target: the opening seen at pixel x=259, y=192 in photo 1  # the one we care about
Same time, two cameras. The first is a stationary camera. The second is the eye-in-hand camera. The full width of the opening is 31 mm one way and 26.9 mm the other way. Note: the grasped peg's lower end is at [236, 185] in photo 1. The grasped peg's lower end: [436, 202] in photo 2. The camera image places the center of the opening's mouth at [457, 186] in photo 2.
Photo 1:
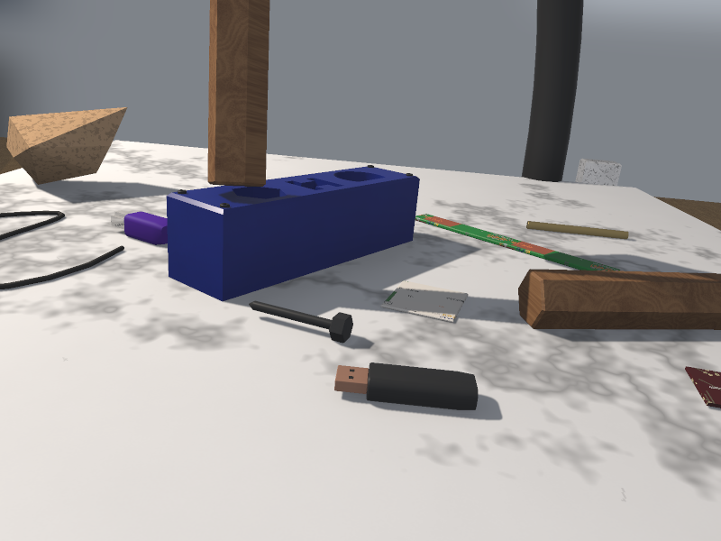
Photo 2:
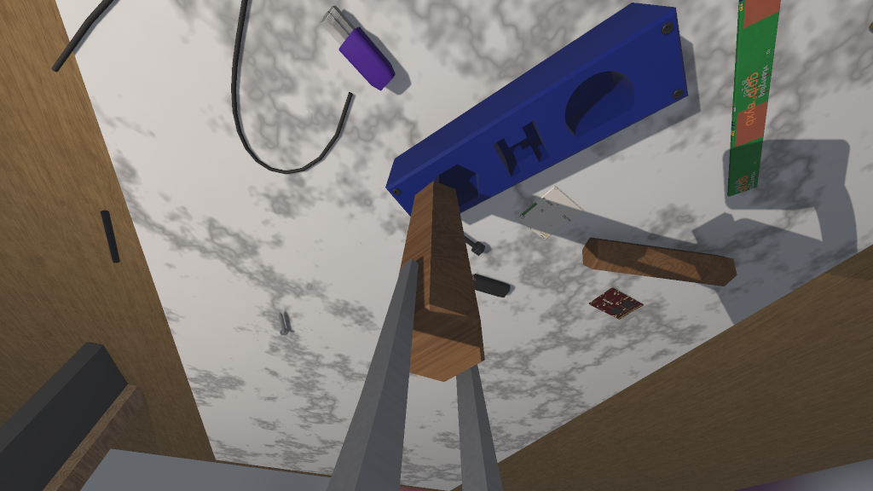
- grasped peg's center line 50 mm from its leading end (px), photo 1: [238, 85]
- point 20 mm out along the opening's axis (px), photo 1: [260, 155]
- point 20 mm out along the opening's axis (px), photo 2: [458, 203]
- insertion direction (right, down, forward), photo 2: [0.03, -0.65, 0.76]
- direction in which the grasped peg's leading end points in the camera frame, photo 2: [0.00, -0.45, 0.89]
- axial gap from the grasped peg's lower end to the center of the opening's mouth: 6 mm
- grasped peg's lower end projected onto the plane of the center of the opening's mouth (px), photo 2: [437, 198]
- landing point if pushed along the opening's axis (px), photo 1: [236, 195]
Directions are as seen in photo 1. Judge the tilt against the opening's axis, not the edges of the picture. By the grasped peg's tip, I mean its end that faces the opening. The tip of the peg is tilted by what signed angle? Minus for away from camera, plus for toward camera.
+14°
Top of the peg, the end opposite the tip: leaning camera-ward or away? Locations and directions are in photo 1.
Away
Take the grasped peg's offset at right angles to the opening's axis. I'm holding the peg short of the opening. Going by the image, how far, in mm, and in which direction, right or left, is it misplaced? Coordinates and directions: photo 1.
12 mm, left
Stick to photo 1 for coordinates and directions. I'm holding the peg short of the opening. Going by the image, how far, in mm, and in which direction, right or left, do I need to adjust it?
12 mm, right
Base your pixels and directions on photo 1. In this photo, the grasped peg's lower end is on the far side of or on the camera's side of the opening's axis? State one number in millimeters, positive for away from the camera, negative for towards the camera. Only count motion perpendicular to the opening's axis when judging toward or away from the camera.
-11
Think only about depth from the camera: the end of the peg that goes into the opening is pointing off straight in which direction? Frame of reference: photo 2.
Away from the camera
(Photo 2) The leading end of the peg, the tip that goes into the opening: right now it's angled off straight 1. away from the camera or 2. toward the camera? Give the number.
1
